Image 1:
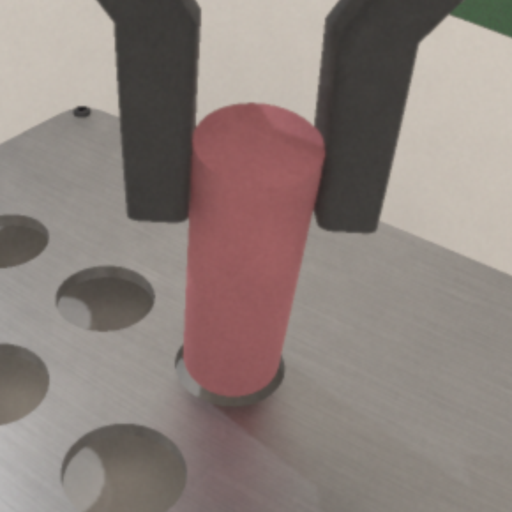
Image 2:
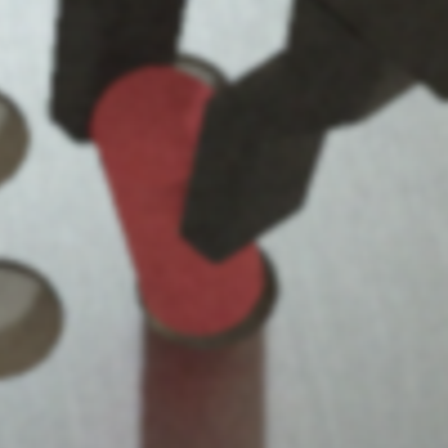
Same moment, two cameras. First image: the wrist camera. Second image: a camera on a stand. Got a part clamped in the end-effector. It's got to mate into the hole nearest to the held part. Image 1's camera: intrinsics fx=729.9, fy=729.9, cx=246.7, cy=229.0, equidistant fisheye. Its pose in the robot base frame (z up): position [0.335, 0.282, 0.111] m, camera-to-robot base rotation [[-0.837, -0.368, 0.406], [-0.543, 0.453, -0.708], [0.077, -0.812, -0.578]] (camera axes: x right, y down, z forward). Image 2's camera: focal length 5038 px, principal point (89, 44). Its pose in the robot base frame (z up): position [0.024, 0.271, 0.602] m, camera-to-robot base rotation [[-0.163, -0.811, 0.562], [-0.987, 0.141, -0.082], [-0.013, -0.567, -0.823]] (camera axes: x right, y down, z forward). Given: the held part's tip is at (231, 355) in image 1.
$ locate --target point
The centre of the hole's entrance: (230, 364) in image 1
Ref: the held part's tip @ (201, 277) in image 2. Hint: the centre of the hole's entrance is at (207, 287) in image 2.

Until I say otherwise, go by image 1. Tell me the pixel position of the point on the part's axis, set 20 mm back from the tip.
(241, 281)

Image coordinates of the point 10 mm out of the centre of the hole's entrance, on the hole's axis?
(233, 324)

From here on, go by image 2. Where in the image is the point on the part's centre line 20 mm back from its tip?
(183, 216)

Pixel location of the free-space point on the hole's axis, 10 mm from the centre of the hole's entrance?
(207, 247)

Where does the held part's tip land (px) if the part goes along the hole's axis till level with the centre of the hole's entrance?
(201, 292)

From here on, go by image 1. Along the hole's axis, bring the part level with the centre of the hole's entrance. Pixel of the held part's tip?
(230, 369)

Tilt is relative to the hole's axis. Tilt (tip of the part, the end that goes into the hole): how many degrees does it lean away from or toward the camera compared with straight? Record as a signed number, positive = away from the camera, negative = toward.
10°

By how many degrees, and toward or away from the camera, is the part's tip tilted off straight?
10 degrees, away from the camera.

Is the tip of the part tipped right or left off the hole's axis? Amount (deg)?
1 degree left

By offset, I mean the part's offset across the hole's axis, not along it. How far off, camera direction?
1.2 mm too close to the camera.
